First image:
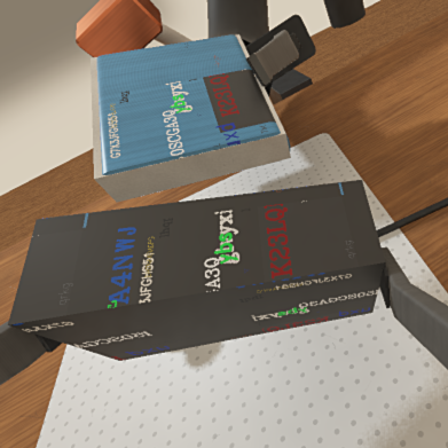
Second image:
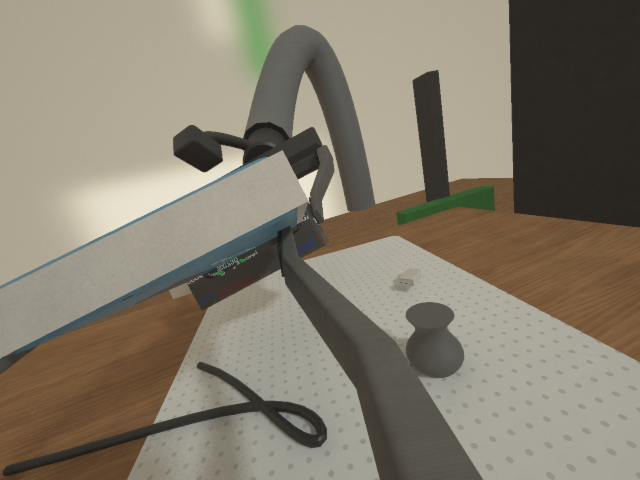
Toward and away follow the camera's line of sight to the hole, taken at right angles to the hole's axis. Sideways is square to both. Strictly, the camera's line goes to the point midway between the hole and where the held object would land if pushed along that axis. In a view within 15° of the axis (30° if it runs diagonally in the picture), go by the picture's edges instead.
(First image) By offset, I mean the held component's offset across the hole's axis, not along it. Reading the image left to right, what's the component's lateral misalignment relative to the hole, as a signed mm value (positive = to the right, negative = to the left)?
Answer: -6.0 mm
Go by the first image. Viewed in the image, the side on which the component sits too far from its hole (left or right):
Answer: Left
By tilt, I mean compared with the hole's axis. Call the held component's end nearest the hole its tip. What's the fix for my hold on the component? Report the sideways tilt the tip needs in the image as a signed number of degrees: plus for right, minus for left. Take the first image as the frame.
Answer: -9°
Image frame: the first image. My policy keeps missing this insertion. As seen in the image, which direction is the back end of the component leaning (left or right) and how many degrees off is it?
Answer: Left, 9 degrees
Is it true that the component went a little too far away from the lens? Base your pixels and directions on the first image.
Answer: Yes
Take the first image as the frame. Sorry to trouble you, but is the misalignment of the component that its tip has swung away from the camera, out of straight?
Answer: No
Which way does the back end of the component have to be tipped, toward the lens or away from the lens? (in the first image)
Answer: Toward the lens
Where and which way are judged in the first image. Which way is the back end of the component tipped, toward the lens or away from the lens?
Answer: Away from the lens
